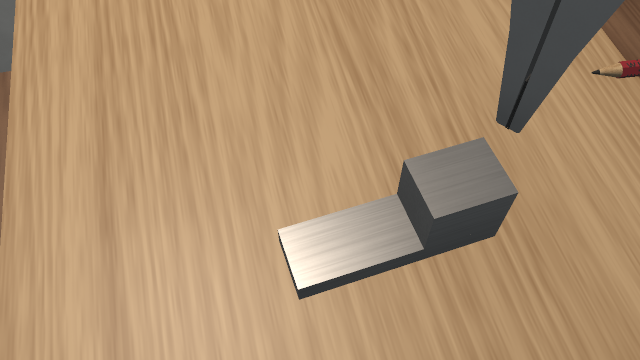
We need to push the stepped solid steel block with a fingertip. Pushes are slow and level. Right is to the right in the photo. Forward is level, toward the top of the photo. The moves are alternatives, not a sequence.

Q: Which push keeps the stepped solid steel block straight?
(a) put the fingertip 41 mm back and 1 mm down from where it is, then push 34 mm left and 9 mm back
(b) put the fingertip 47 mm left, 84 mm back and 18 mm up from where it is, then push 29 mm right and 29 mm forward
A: (a)
